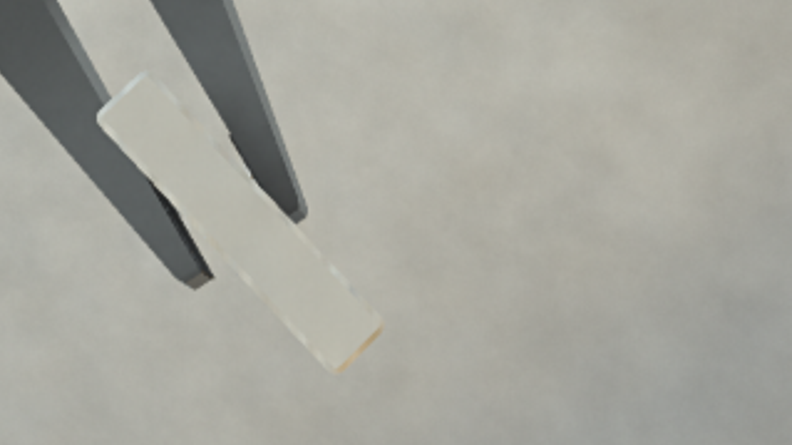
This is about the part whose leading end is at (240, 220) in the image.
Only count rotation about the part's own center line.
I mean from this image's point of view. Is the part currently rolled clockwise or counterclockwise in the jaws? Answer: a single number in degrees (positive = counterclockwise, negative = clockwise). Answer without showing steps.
11

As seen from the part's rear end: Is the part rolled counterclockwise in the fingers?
No

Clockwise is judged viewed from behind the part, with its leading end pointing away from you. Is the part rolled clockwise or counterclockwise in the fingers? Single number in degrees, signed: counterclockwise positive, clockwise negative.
-11

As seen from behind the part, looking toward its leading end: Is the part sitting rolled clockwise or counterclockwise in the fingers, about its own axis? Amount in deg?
11° clockwise
